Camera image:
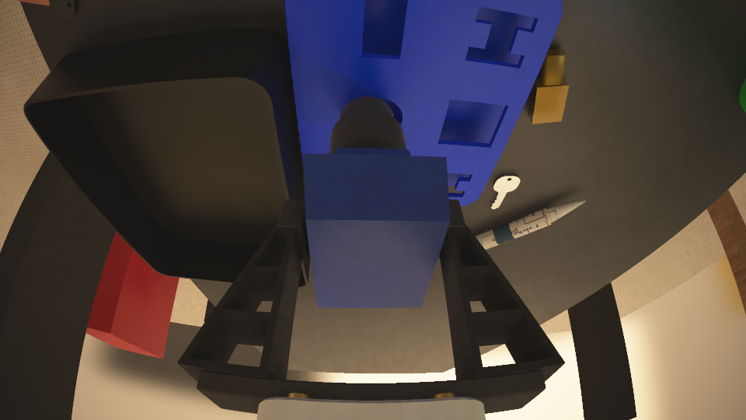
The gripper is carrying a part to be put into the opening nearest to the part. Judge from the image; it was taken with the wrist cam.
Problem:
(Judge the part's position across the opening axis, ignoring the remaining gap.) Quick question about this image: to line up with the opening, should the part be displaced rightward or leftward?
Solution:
It should be displaced rightward.
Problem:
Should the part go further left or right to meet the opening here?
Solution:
right
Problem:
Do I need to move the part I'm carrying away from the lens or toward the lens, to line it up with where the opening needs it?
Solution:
I need to move it away from the lens.
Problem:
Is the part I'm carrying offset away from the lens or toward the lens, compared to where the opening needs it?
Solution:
It's offset toward the lens.
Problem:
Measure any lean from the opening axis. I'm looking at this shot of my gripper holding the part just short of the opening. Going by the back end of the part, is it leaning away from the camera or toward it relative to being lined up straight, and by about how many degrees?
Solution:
Toward the camera, 11°
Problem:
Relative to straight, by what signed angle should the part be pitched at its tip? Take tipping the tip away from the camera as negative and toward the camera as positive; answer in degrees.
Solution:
+11°
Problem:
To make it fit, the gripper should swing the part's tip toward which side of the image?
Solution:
Right
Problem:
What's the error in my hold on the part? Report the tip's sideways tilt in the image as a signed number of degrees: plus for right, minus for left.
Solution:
-2°
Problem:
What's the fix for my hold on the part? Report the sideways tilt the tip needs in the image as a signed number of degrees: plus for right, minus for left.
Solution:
2°
